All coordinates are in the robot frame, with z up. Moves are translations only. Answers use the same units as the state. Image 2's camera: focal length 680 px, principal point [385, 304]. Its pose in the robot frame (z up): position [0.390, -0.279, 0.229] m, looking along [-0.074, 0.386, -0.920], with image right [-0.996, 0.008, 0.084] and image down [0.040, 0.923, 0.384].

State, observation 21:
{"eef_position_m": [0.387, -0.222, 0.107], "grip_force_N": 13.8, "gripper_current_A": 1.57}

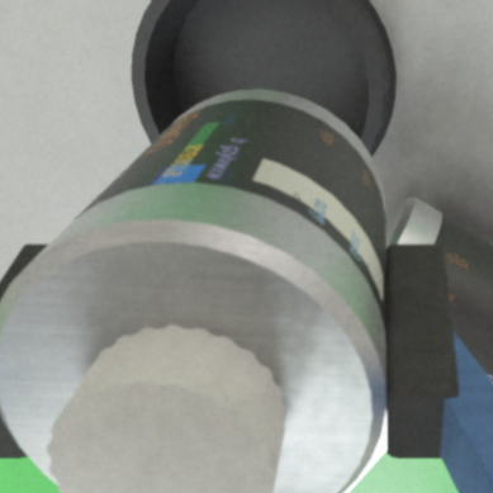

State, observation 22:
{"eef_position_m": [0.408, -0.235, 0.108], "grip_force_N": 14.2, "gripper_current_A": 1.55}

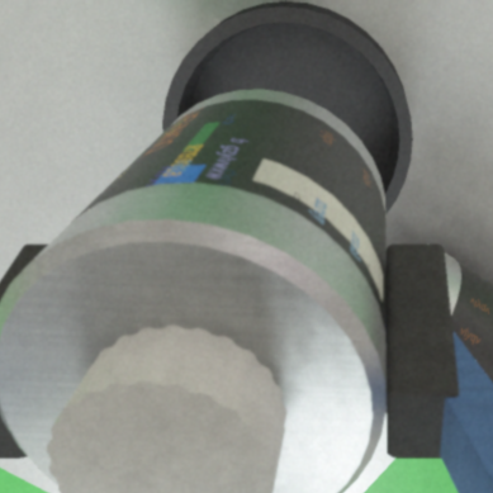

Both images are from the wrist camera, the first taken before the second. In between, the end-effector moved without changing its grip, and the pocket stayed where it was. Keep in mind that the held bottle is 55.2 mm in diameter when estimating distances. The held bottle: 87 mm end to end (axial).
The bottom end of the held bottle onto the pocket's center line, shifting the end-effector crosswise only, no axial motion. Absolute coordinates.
[0.405, -0.243, 0.108]
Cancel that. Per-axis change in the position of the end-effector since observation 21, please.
[0.021, -0.013, 0.001]
